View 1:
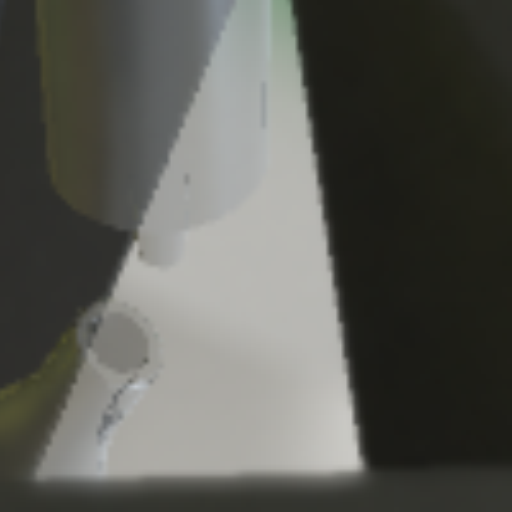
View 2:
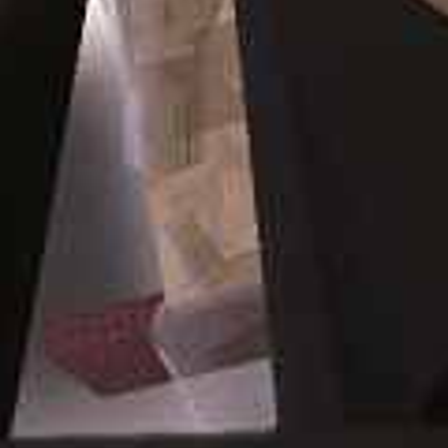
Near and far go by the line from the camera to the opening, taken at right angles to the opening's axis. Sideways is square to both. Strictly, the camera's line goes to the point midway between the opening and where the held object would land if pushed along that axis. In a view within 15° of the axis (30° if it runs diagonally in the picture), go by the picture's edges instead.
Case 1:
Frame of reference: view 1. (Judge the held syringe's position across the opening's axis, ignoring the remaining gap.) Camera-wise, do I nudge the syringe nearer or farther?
nearer
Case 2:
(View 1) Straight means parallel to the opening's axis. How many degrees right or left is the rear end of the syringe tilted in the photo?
26° left.
